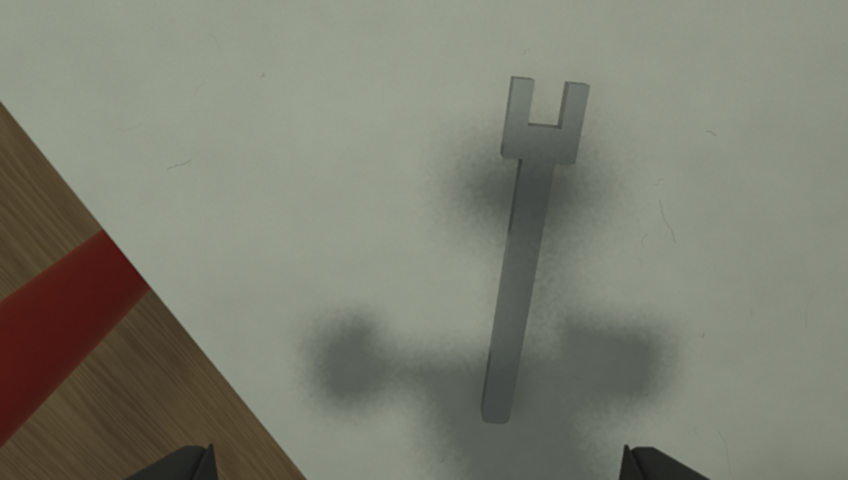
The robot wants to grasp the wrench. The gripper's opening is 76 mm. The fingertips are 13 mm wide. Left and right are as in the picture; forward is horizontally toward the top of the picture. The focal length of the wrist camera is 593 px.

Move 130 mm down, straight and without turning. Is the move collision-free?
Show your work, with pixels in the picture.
Path of the gripper's tip: (419, 471) to (420, 227)
Height above the table: 167 mm to 36 mm
Nothing is in the way.
Answer: Yes

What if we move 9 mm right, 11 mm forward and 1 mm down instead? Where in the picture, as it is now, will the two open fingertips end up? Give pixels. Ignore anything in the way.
(260, 420) and (675, 421)

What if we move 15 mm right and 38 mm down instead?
(326, 358) and (632, 359)

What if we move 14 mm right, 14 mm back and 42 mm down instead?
(326, 395) and (615, 395)
